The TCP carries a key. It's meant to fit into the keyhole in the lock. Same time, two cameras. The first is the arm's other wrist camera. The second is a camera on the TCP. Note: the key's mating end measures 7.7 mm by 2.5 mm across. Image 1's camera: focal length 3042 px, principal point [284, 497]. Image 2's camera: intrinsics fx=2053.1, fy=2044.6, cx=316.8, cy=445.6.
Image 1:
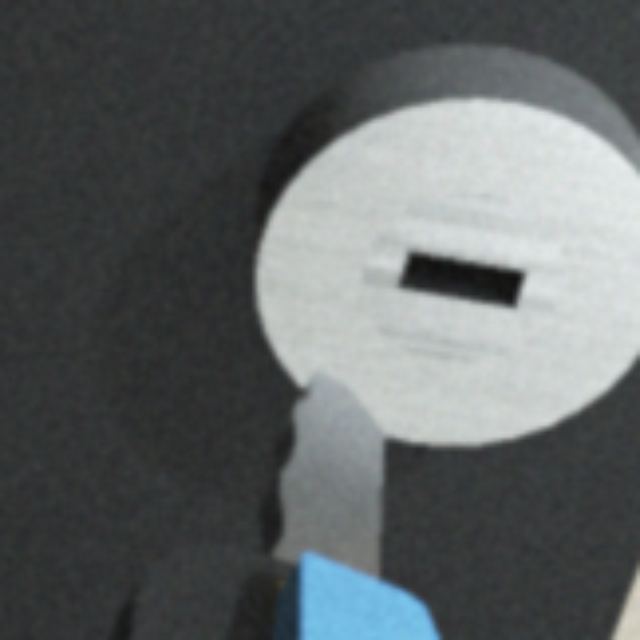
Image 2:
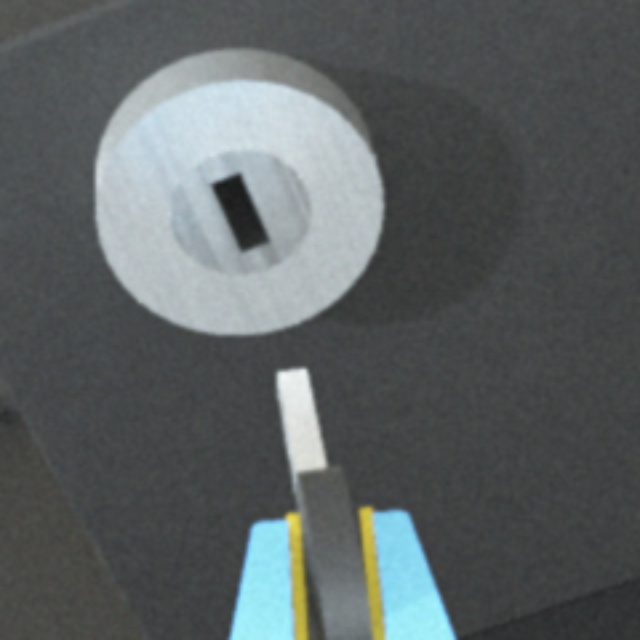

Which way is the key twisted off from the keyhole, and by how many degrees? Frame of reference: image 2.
Clockwise, 16.1°
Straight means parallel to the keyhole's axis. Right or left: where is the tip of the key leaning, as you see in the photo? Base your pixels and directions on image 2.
left
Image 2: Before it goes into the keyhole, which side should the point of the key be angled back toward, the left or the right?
It should be angled back toward the right.
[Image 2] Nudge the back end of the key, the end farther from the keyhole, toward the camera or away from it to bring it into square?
Toward the camera
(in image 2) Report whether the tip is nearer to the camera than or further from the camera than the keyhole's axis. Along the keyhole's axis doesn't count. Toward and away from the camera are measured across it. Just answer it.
Further
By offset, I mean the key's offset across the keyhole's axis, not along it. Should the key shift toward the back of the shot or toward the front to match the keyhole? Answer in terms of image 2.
Toward the front
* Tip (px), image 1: [322, 392]
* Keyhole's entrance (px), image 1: [462, 279]
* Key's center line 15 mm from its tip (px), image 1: [311, 540]
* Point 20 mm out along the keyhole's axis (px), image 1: [484, 457]
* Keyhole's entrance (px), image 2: [240, 213]
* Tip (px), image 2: [291, 384]
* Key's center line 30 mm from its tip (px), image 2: [334, 602]
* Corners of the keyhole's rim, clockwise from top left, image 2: [209, 183], [240, 172], [271, 242], [241, 253]
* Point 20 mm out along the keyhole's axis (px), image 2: [254, 320]
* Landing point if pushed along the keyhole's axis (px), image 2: [278, 297]
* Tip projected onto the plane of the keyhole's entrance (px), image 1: [314, 252]
